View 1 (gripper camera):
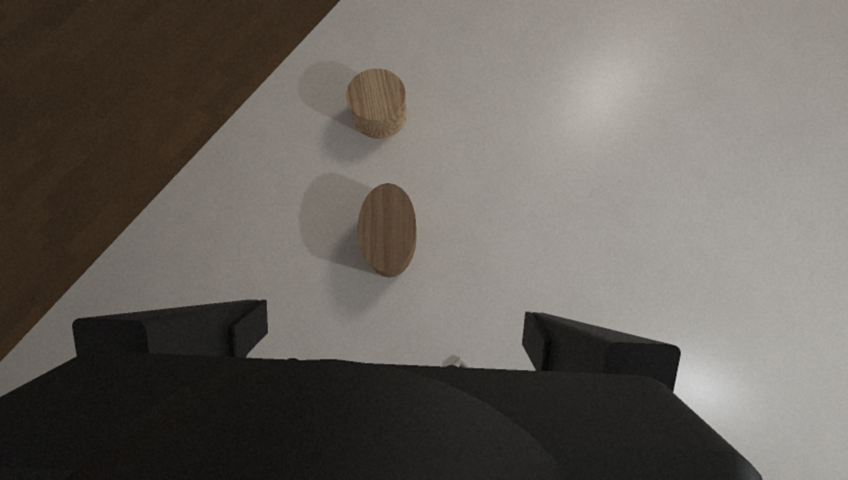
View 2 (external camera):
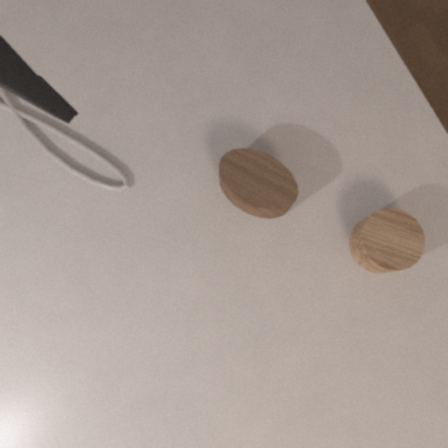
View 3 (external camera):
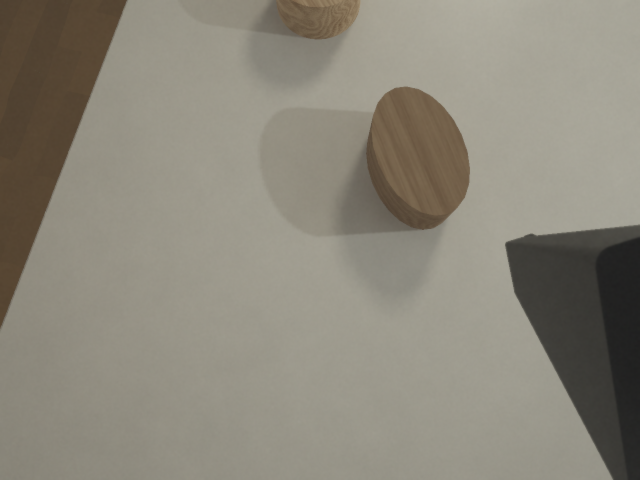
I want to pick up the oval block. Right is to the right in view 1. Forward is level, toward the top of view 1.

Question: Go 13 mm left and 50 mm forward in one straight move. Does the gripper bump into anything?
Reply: No
